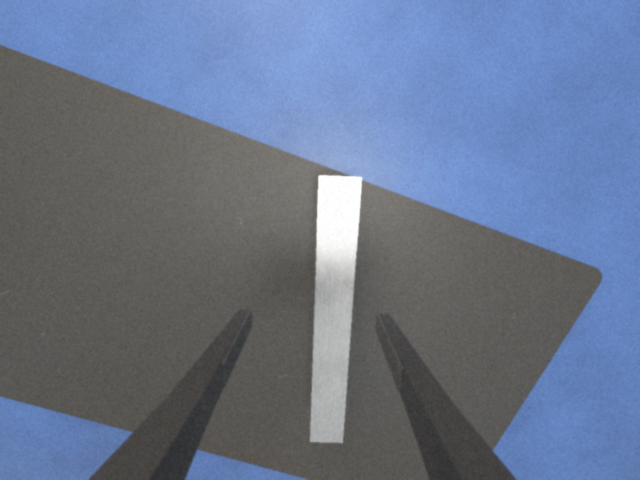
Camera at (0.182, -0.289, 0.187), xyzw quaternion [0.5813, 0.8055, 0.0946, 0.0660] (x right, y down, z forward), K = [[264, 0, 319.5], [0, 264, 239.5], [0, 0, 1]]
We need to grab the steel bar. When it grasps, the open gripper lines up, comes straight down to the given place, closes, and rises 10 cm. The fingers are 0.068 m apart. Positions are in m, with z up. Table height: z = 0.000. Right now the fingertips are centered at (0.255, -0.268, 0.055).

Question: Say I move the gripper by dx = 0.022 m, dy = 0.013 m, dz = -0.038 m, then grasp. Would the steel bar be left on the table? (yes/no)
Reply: no
